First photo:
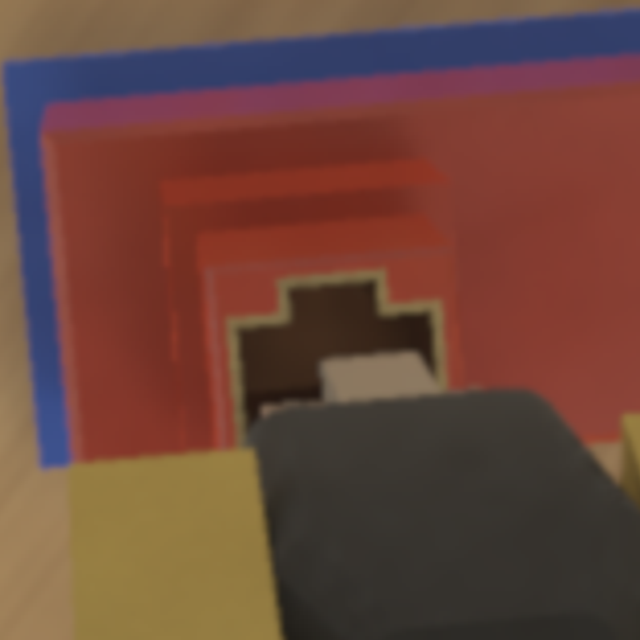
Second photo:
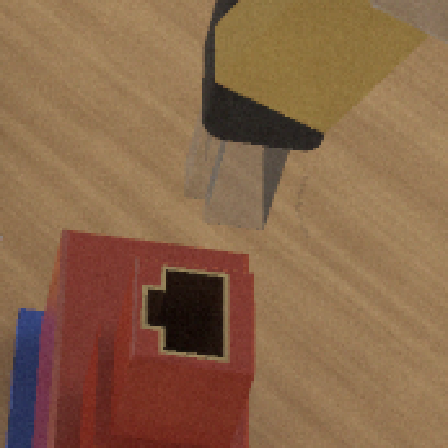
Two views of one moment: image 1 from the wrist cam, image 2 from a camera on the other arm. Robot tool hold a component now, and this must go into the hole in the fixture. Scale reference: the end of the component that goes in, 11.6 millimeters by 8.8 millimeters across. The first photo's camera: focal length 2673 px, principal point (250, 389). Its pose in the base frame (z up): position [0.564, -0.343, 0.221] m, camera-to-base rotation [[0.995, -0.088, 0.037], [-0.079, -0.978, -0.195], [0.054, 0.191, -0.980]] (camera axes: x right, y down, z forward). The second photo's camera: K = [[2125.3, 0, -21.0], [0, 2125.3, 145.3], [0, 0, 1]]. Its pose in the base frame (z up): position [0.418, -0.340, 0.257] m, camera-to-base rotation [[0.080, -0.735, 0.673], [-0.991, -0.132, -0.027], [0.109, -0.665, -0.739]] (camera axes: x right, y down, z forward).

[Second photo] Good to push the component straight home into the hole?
Yes. It's lined up and straight, so slide it straight in.
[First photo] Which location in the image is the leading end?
(375, 456)
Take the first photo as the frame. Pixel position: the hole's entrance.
(338, 375)
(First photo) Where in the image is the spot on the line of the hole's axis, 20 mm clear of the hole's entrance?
(370, 443)
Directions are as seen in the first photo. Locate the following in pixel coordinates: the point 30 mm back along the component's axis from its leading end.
(446, 609)
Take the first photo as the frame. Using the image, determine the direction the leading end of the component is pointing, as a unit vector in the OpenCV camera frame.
[-0.05, -0.19, 0.98]
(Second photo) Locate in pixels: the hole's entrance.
(194, 313)
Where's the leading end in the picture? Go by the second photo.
(233, 188)
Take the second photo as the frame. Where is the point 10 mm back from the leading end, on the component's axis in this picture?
(251, 128)
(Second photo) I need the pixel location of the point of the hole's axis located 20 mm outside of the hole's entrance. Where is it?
(227, 205)
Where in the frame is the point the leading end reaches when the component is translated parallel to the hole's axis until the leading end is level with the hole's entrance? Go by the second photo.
(195, 313)
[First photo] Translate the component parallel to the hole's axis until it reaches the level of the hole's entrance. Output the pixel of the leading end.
(338, 376)
